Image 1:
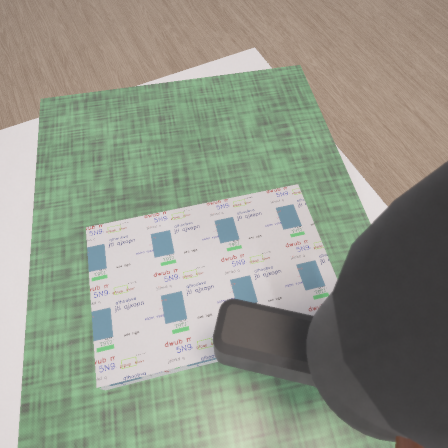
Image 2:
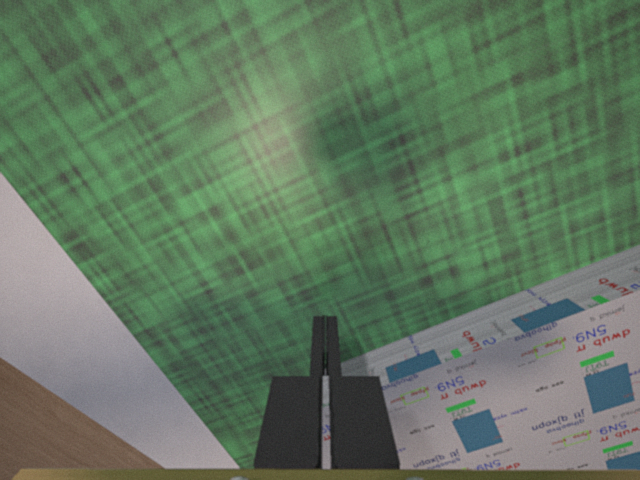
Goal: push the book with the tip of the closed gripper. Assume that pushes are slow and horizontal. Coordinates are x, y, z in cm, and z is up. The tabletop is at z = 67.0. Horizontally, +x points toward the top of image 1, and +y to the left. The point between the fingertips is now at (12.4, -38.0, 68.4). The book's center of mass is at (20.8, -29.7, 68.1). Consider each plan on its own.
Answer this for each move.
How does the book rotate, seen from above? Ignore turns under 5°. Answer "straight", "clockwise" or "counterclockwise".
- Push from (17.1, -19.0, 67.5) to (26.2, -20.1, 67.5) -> clockwise
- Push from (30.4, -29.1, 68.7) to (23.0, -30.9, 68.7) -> clockwise
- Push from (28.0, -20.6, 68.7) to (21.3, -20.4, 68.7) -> counterclockwise
